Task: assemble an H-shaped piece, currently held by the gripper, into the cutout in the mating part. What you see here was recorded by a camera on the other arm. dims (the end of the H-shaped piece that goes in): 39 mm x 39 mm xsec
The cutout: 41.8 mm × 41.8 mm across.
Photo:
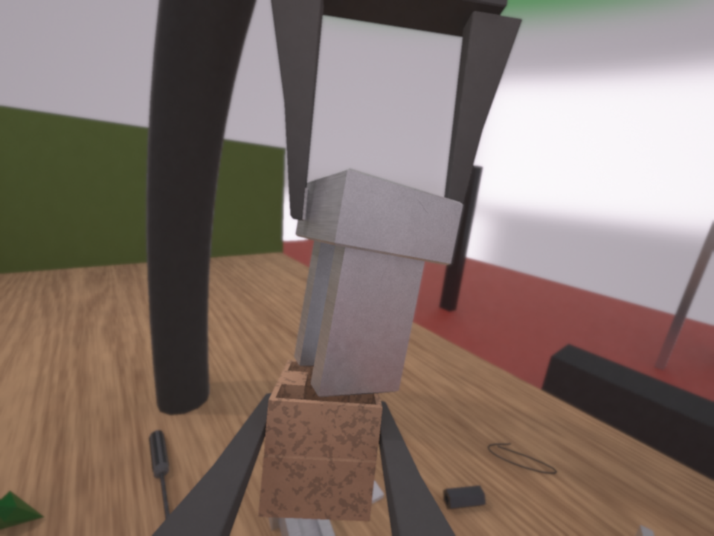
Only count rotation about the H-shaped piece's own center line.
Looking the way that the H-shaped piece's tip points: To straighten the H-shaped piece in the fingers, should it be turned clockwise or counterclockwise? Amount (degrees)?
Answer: Clockwise, 23°
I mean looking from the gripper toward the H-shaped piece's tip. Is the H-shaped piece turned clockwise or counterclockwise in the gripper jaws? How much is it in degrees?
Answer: Counterclockwise, 23°
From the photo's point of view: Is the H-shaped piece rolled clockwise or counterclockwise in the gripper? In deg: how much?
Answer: Counterclockwise, 23°
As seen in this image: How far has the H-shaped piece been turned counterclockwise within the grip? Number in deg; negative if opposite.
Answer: 23
